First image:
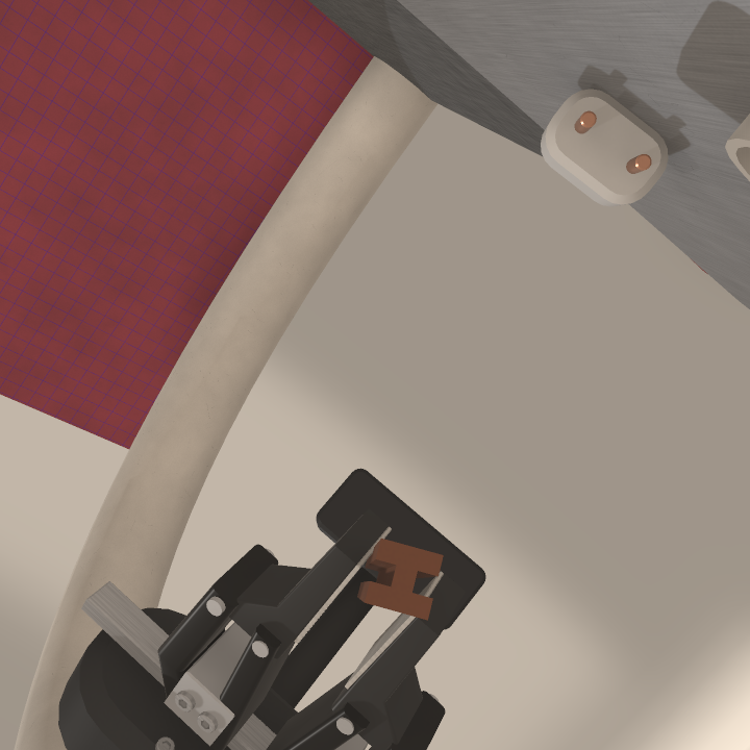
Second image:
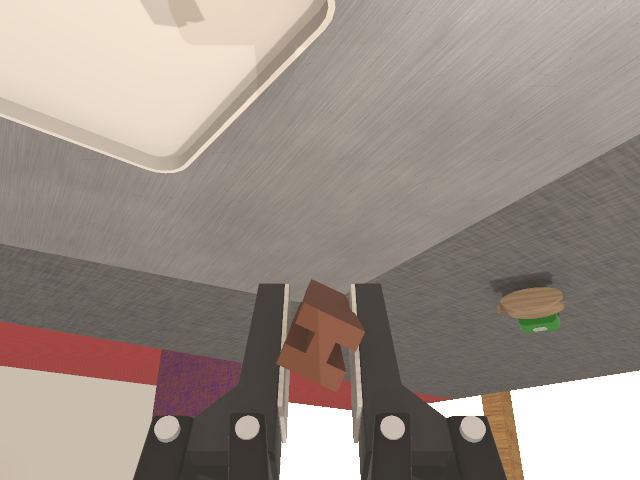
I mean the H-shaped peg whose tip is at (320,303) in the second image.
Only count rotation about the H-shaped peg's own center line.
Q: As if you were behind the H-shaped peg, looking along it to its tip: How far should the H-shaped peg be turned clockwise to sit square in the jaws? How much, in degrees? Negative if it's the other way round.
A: -25
